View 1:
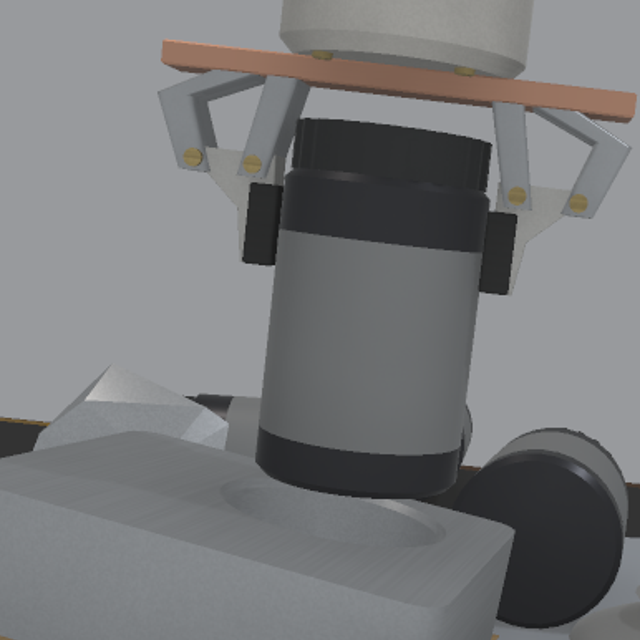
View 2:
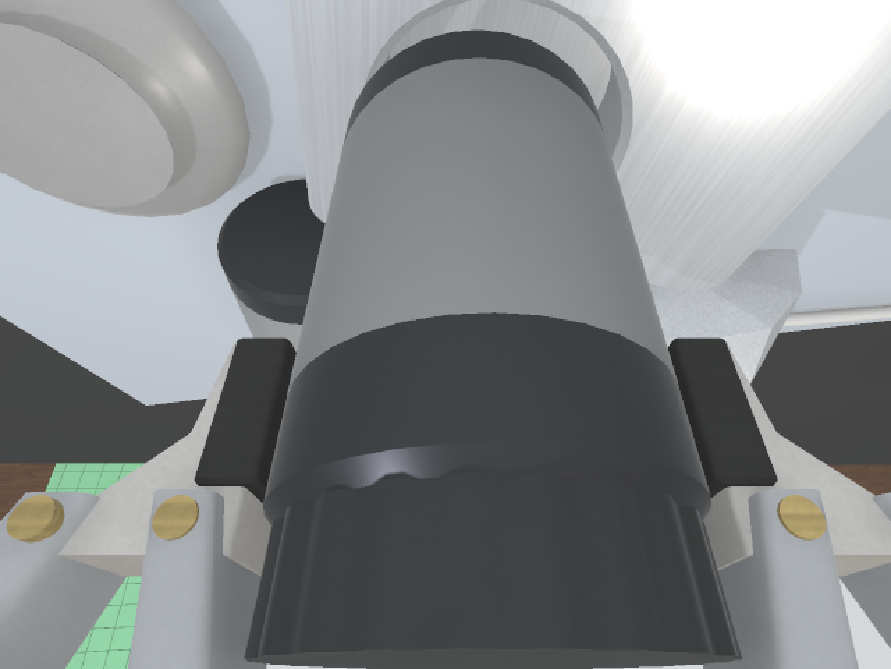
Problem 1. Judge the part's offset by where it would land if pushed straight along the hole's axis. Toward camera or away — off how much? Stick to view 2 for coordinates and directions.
3 mm toward the camera.

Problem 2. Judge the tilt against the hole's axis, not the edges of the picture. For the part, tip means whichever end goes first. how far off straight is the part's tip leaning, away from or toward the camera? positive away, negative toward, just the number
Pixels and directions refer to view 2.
+2°

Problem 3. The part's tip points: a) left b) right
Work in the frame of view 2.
a

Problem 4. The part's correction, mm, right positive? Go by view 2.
4 mm

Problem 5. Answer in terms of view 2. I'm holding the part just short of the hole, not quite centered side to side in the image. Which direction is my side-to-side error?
Leftward.

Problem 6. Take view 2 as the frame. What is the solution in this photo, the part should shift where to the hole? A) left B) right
B
